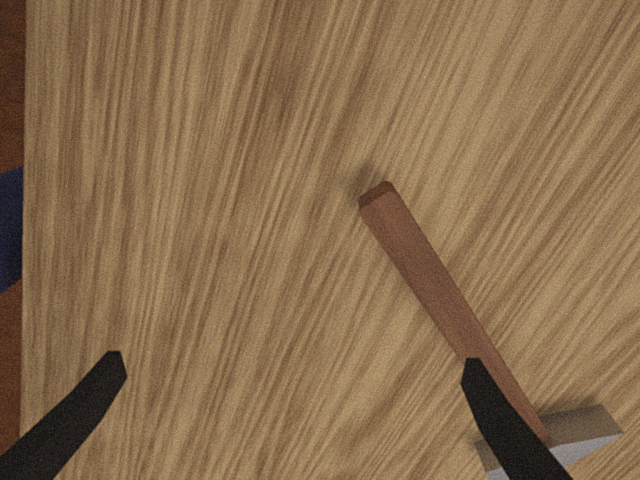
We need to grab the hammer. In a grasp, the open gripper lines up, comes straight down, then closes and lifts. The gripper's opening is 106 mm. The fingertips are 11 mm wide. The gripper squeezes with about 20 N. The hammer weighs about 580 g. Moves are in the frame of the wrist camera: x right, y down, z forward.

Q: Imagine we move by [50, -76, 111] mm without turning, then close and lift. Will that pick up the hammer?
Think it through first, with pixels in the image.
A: Open fingertips: [301, 178] and [478, 181]
Their height above the table: 9 mm
Way in: clear.
The fingers overlap it by 12 mm from their tips.
They only catch its edge, so the first finger pushes it aside.
Answer: No

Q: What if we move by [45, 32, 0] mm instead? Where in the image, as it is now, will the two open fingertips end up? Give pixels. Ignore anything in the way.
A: [266, 466] and [605, 473]

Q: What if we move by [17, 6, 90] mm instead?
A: [238, 323] and [433, 326]

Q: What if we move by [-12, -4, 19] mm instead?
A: [118, 335] and [411, 341]

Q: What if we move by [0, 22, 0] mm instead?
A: [124, 435] and [463, 442]

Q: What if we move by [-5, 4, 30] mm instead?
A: [149, 350] and [421, 355]
